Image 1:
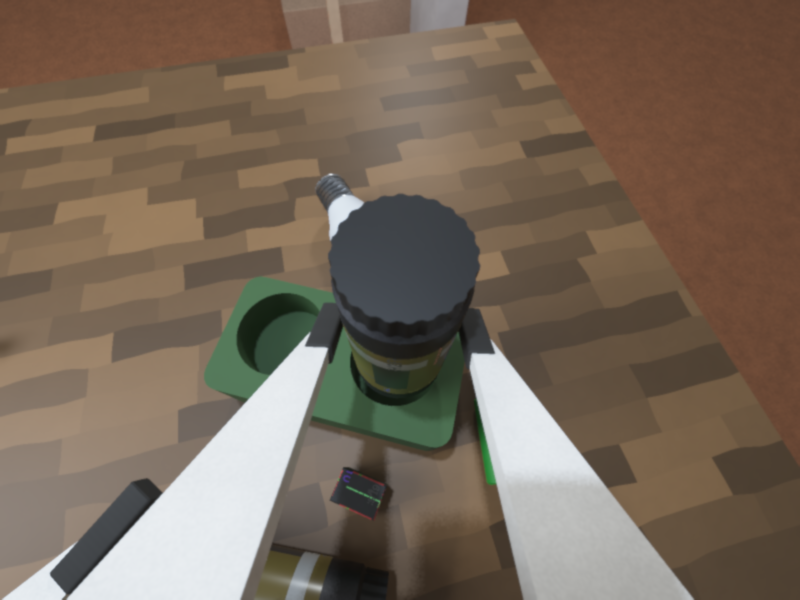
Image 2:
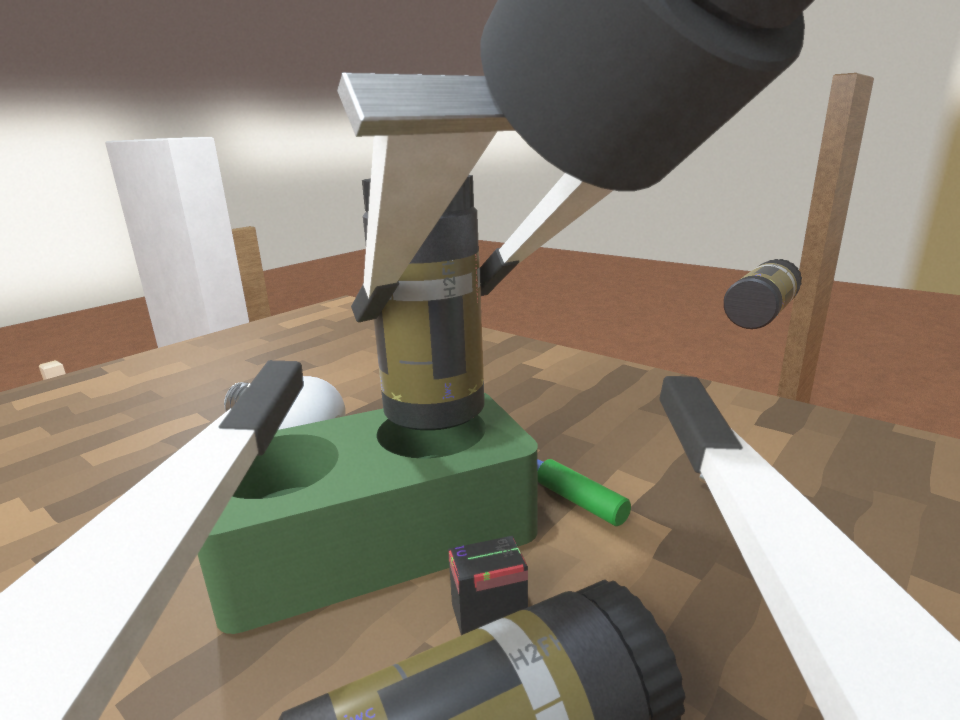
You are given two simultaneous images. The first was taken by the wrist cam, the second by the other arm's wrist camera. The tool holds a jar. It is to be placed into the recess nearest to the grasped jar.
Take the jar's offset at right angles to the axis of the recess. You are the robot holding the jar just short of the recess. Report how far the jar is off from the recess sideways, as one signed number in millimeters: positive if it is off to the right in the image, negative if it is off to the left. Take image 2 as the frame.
+2.2 mm
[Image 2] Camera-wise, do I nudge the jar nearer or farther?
nearer
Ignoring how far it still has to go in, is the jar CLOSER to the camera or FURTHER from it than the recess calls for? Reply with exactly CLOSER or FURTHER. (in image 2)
FURTHER
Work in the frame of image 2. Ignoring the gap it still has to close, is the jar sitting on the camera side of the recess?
No
